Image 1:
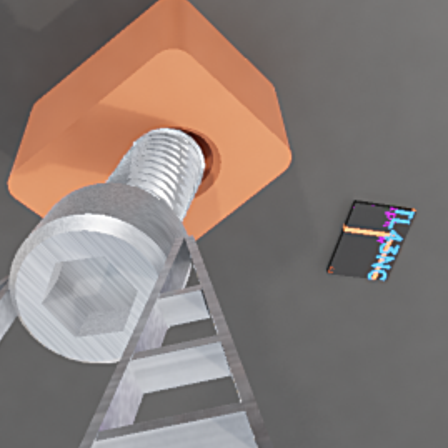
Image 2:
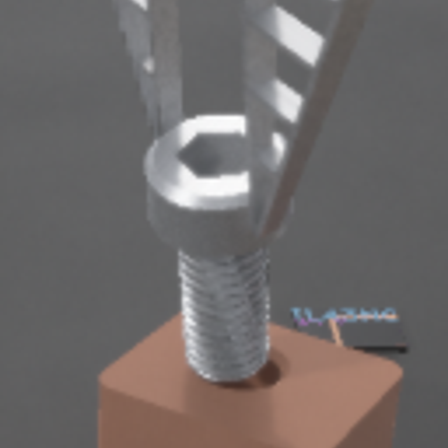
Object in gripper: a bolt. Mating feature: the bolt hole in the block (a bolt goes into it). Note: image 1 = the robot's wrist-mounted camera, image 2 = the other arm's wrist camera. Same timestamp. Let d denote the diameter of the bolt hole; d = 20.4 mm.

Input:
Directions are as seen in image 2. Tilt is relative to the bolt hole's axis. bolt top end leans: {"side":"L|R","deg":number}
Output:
{"side":"L","deg":4.6}
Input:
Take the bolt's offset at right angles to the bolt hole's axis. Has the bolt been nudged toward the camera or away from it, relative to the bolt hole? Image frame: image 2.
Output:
Toward it
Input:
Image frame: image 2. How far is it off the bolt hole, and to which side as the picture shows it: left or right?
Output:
3 mm to the left
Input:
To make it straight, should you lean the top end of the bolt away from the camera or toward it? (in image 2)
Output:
away
